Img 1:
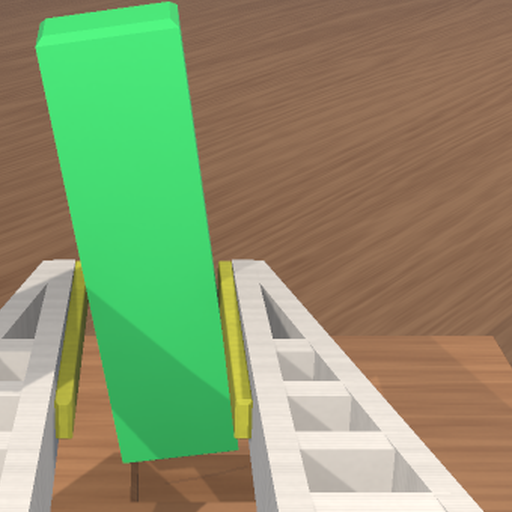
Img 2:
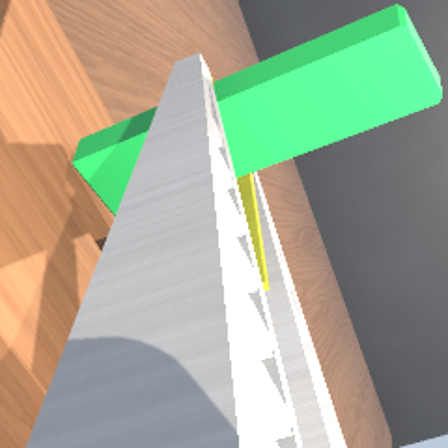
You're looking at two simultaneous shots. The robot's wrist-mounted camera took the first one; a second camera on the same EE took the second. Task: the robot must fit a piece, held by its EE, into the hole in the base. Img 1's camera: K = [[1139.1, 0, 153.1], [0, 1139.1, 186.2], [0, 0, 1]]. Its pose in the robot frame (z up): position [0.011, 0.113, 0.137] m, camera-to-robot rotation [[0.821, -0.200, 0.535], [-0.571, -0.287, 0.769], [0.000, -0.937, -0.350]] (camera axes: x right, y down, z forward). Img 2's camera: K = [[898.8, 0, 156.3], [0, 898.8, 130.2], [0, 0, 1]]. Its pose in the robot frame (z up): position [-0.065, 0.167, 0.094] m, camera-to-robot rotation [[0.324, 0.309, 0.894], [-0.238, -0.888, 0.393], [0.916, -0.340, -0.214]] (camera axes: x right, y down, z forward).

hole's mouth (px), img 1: (212, 472)
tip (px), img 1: (180, 444)
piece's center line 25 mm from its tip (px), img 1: (157, 313)
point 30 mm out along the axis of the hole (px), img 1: (216, 292)
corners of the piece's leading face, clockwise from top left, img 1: (130, 437), (230, 425), (232, 451), (130, 462)
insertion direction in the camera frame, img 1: [0.00, 0.94, 0.35]
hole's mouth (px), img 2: (93, 214)
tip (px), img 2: (96, 182)
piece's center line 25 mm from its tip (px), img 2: (200, 140)
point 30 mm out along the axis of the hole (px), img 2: (229, 165)
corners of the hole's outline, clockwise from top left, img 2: (71, 155), (117, 232), (116, 272), (66, 192)
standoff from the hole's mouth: 3 mm
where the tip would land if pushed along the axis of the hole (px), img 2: (84, 186)
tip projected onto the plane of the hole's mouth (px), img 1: (180, 458)
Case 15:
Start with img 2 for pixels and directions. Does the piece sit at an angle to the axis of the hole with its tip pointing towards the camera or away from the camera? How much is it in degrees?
13° away
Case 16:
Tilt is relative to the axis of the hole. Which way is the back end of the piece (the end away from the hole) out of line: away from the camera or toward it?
Toward it
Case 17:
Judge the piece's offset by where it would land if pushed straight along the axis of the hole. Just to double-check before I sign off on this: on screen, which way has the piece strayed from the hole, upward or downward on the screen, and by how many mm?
Upward, 6 mm
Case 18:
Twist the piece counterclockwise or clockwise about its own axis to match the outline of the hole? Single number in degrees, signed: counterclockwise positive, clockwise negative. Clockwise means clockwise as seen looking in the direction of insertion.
0
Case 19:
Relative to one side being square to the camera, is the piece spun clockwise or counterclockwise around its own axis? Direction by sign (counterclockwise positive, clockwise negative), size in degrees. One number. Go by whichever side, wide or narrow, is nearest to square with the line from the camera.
+33
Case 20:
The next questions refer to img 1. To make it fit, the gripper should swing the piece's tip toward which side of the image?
Left
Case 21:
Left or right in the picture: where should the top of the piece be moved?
Right
